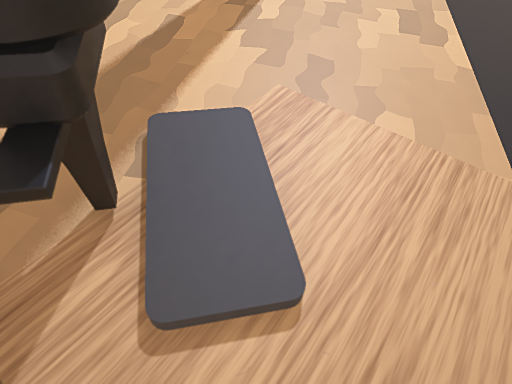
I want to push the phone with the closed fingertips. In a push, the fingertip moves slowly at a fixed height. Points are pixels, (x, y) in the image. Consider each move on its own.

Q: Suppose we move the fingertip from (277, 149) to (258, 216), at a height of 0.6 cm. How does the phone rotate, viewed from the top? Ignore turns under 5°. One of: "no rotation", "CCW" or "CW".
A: CW

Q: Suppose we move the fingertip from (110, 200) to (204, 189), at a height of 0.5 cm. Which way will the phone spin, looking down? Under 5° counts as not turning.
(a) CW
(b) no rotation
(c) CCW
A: b

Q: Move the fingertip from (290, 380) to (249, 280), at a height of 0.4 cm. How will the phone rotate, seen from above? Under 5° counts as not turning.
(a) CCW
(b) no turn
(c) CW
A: b

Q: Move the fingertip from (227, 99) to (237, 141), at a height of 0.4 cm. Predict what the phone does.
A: It slides, and turns clockwise by about 5° (seen from above).

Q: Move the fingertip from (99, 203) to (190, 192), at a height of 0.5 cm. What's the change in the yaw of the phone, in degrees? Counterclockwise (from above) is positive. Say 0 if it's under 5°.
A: 0

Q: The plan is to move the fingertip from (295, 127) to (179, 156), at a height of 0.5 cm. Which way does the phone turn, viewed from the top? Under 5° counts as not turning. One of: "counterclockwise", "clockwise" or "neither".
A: counterclockwise

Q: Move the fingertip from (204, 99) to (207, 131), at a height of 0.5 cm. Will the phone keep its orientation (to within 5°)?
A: Yes.

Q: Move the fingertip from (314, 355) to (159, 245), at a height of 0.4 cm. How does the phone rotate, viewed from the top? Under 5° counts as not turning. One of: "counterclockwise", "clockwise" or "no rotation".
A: clockwise

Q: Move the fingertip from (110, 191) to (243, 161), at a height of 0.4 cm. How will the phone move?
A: It slides, and turns clockwise by about 35° (seen from above).

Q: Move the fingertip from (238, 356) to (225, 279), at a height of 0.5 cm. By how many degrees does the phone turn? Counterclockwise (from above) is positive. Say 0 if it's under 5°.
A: 0

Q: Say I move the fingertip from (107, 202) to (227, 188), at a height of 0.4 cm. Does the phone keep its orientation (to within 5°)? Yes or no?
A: Yes

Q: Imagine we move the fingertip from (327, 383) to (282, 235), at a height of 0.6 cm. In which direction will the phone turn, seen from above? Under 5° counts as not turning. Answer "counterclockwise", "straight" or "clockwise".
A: counterclockwise

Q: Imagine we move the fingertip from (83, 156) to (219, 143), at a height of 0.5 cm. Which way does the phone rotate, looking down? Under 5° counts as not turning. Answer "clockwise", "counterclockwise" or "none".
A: clockwise
